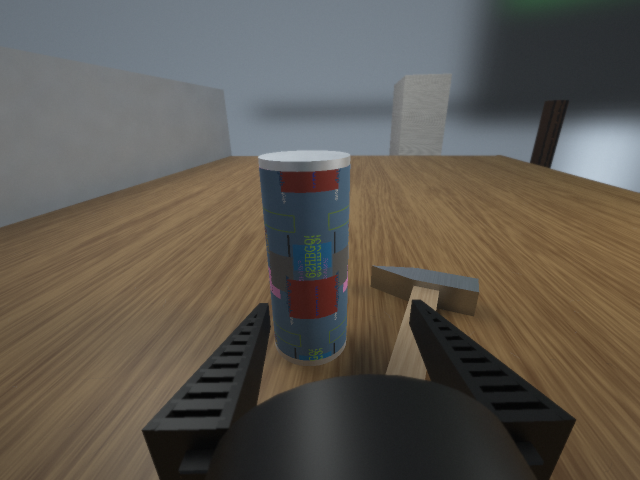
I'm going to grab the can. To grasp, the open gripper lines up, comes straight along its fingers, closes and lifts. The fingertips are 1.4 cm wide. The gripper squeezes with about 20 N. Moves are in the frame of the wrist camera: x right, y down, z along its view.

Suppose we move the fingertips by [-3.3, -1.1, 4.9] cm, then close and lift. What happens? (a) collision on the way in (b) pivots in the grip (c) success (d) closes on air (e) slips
a
